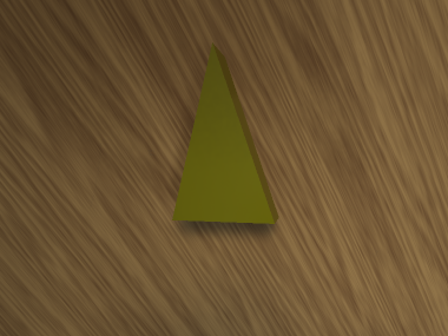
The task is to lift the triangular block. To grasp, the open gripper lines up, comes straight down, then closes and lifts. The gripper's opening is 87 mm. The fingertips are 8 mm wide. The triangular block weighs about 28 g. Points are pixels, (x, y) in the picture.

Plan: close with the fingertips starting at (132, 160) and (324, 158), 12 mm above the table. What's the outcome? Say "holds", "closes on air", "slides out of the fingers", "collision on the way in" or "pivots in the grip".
holds
